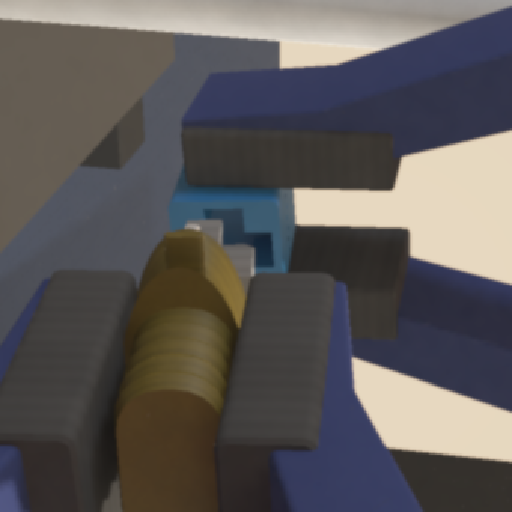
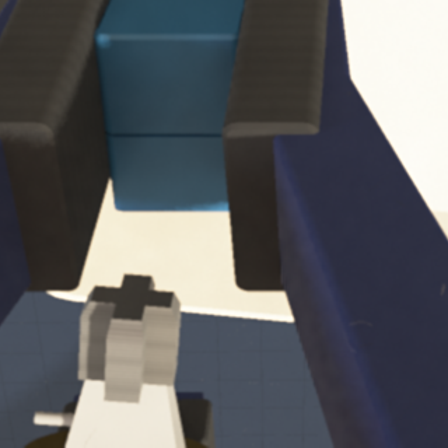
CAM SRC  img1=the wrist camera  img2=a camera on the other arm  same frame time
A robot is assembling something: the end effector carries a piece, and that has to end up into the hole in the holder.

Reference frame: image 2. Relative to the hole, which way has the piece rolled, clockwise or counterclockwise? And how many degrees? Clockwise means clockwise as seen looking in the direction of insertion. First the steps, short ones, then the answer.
Across its tip, its midline runs from (92,293) to (172,299)
Matched to the hole, that would run from (92,292) to (172,300)
So it's rolled about 2° clockwise
So: clockwise, 2°

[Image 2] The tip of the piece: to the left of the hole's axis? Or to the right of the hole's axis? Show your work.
Tip at (132,296), hole at (190,173)
Gap along the axis ≈ 21.2 mm
Pushed straight in, it lands at (118,175)
Its miss has a component of 71.8 px left
Scale that way ≈ 7.28 px/mm
Offset = 71.8 / 7.28 = 9.9 mm
So: left

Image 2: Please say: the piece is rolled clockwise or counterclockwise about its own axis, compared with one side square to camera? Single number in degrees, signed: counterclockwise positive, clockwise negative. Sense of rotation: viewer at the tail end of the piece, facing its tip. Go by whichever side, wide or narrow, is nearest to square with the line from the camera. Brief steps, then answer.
Across its tip, its midline runs from (92,293) to (172,299)
Square to the camera, that would run from (92,295) to (172,297)
So it's rolled about 6° counterclockwise
So: 6

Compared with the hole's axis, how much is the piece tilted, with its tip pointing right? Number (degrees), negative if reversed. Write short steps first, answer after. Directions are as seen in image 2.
Tip at (132,296)
20 mm back along its center line: (126,405)
If it were straight, that would be at (144,398)
The difference has a component of 18.5 px left
At about 6.64 px/mm, that's 18.5 / 6.64 = 2.8 mm
Its tail end leans asin(2.8 / 20) = 8° that way, so its tip points right
So: 8

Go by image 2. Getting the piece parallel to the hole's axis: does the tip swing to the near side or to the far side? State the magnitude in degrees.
near side, 3°

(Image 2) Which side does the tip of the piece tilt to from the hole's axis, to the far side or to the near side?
far side
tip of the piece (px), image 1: (207,258)
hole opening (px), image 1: (227,250)
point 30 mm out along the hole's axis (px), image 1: (202,345)
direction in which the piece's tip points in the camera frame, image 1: [-0.05, -0.41, 0.91]
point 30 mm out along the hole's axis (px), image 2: (204,340)
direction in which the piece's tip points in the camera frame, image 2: [0.12, -0.92, -0.38]
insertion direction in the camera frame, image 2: [0.00, -0.89, -0.46]
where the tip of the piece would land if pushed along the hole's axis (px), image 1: (225,197)
